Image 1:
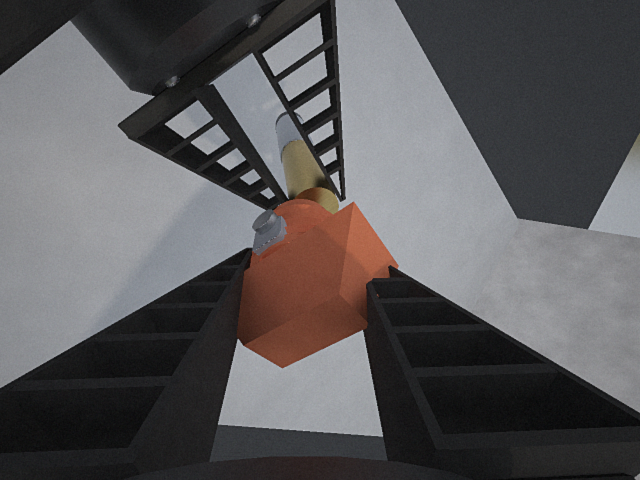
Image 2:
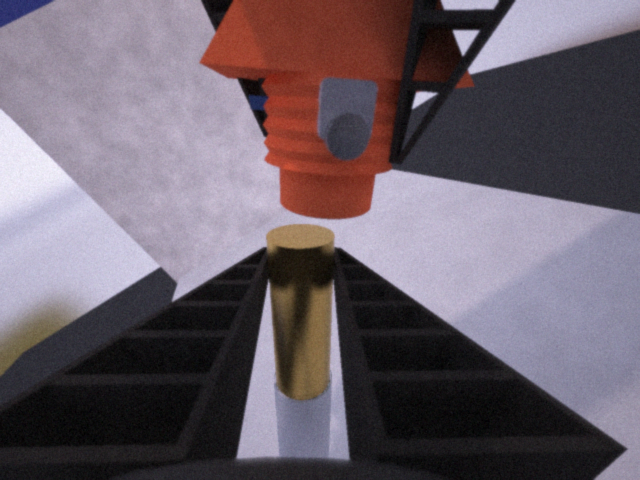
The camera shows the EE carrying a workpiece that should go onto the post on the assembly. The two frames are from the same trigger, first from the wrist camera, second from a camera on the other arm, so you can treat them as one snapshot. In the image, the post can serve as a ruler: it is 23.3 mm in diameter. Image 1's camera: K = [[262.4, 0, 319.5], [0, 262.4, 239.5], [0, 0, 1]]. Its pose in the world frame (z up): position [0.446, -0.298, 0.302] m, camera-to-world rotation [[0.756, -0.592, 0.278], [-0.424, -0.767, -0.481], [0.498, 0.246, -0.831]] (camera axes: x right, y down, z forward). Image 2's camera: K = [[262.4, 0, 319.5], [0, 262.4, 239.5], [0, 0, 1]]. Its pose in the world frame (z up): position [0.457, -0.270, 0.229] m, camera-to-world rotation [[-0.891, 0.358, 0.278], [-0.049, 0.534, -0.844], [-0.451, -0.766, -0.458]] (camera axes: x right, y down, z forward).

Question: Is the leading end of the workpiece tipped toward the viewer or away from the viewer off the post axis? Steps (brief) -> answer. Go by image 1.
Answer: If it were straight, the workpiece would be seen about 36° from end-on
It's seen about 33° from end-on
Its rear end leans 36 - 33 = 3° toward the viewer, so its leading end points away from the viewer
So: away
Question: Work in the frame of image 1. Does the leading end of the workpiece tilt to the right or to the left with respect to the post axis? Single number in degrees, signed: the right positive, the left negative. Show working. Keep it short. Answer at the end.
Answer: Leading end at (300, 227)
50 mm back along its center line: (306, 323)
If it were straight, that would be at (319, 326)
The difference has a component of 11.6 px to the left
At about 3.45 px/mm, that's 11.6 / 3.45 = 3.4 mm
Its rear end leans asin(3.4 / 50) = 4° that way, so its leading end points to the right
So: 4
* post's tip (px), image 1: (315, 209)
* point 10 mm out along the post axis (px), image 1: (318, 221)
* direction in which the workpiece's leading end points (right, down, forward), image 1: [-0.10, -0.59, 0.80]
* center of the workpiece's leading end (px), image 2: (325, 202)
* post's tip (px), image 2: (300, 234)
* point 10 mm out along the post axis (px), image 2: (300, 206)
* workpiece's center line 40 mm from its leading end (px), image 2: (336, 47)
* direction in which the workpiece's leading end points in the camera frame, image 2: [-0.06, 0.89, 0.45]
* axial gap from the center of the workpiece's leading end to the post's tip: 12.0 mm
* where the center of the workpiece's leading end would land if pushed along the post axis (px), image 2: (324, 238)
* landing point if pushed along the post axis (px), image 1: (297, 212)
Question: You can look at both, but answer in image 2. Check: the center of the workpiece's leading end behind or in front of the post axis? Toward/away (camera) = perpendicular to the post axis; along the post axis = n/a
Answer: in front
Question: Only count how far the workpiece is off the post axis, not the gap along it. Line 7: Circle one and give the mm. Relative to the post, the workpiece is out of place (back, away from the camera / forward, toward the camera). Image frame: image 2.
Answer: Forward, toward the camera, 3.2 mm
